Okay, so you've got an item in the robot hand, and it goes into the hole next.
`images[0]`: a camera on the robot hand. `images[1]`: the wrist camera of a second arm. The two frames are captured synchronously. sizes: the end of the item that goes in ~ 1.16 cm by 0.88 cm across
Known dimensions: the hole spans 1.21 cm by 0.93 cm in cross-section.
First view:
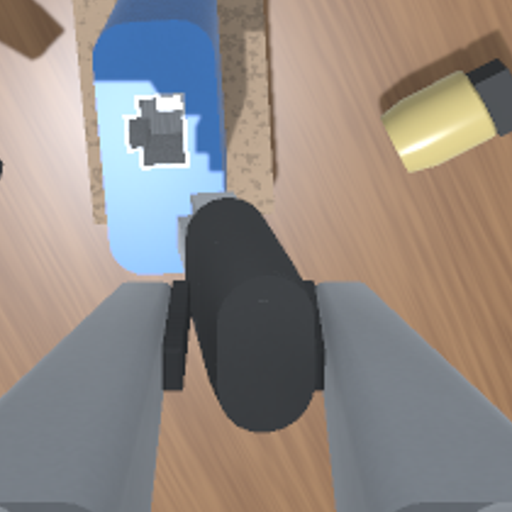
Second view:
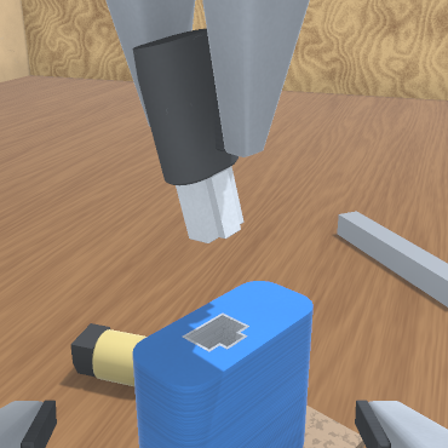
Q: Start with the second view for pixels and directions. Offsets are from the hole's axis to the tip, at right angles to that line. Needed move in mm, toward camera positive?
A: 12 mm
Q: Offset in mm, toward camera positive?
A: -12 mm
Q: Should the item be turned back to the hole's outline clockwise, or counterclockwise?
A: counterclockwise
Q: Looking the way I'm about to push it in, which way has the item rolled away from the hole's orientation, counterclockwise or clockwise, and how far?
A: Clockwise, 3.3°.
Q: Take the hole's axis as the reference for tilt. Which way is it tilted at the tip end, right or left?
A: right
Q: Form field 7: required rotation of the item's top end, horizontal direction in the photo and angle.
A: Right, 12.0°
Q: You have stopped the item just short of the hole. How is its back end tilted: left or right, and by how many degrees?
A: Left, 12.0°
